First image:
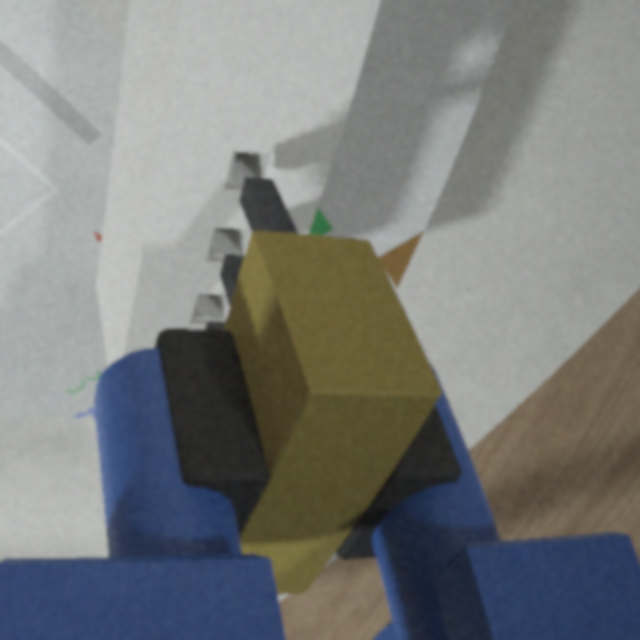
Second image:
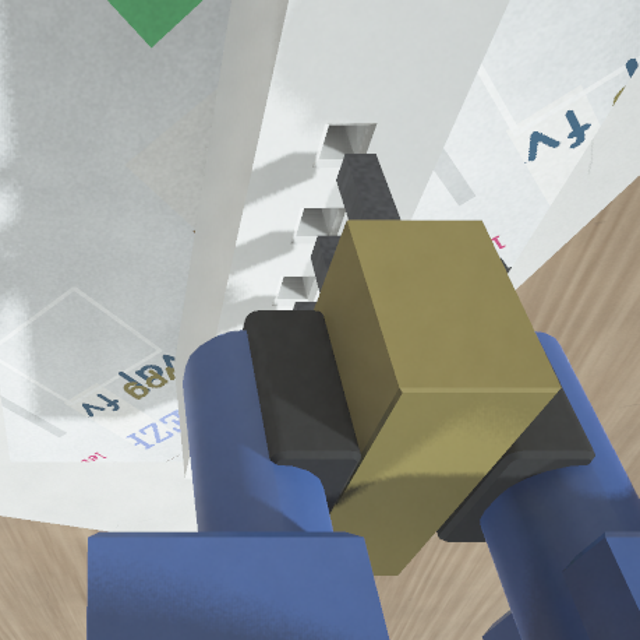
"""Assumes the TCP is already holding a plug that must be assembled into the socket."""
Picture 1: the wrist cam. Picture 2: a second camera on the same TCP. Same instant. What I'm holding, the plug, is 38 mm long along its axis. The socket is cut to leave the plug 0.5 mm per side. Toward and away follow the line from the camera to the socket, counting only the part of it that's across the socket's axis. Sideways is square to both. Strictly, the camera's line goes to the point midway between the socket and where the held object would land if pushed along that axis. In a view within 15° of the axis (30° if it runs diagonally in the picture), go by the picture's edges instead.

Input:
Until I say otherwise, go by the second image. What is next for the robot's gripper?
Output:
It's lined up and straight, so push it straight in.
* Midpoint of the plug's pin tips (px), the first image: (235, 265)
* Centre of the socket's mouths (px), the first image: (231, 245)
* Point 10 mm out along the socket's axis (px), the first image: (249, 296)
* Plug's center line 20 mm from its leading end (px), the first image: (272, 380)
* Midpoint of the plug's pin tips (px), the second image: (327, 246)
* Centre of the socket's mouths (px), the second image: (317, 226)
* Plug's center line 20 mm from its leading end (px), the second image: (361, 366)
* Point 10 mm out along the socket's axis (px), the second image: (332, 278)
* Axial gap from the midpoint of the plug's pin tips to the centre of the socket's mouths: 4.1 mm
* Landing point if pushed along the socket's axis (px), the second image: (321, 225)
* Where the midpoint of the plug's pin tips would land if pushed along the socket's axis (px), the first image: (228, 245)
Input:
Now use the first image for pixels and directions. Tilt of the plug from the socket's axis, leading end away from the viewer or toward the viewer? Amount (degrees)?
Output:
Away, 1°
